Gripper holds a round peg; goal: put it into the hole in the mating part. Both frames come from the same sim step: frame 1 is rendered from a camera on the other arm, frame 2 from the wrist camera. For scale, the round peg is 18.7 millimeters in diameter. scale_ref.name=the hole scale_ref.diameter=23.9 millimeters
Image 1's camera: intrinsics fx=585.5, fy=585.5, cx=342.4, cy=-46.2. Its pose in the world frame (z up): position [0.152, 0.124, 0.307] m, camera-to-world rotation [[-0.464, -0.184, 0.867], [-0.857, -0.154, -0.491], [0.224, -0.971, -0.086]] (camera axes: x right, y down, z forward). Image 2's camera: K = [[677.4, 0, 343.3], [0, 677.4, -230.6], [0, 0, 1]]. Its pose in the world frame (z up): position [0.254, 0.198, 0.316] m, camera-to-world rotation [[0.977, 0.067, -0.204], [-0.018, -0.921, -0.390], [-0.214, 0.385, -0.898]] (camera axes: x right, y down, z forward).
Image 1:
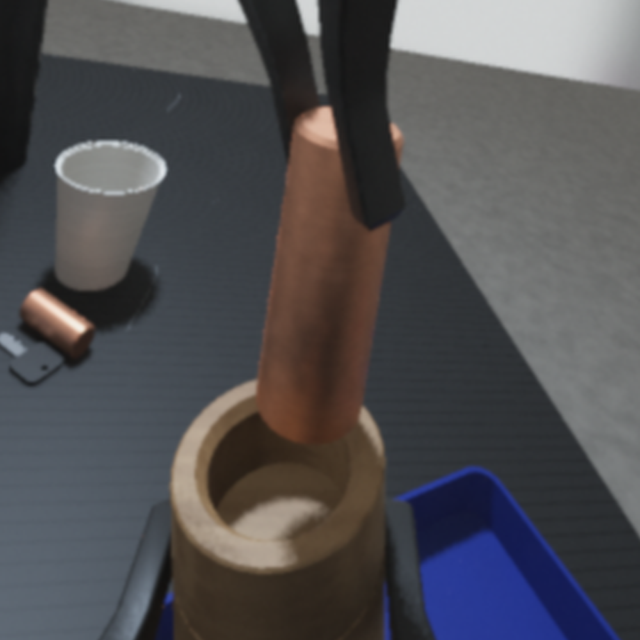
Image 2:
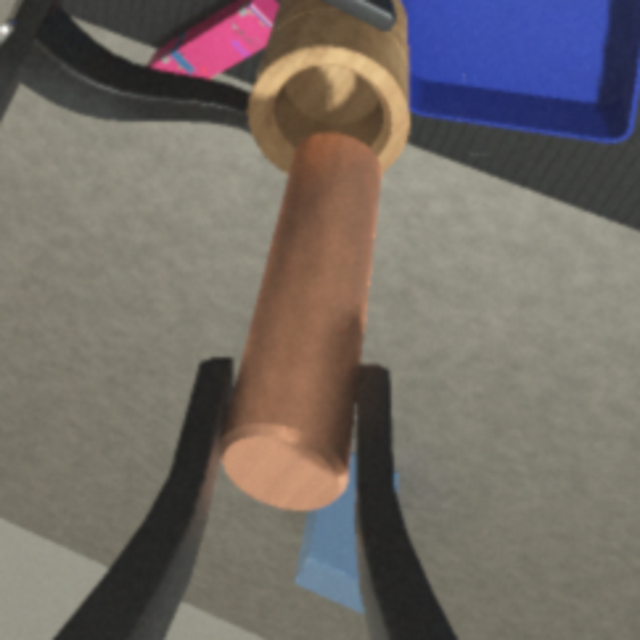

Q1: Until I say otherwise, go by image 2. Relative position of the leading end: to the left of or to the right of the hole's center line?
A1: Right
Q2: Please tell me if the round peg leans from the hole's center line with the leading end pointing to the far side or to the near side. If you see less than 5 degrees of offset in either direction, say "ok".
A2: Near side
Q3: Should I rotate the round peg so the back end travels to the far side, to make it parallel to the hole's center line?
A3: No
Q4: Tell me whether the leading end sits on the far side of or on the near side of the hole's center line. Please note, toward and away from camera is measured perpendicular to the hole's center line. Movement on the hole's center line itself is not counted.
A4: Far side
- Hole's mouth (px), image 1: (279, 454)
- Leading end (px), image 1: (308, 401)
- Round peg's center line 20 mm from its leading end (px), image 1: (324, 292)
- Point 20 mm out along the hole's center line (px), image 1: (278, 339)
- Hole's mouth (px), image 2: (327, 119)
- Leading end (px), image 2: (337, 163)
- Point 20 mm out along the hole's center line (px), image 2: (316, 197)
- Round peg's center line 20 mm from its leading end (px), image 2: (320, 259)
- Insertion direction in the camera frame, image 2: [0.08, -0.21, 0.97]
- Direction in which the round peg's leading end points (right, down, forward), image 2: [0.15, -0.34, 0.93]
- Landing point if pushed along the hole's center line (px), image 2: (339, 146)
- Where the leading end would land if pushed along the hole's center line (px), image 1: (308, 426)
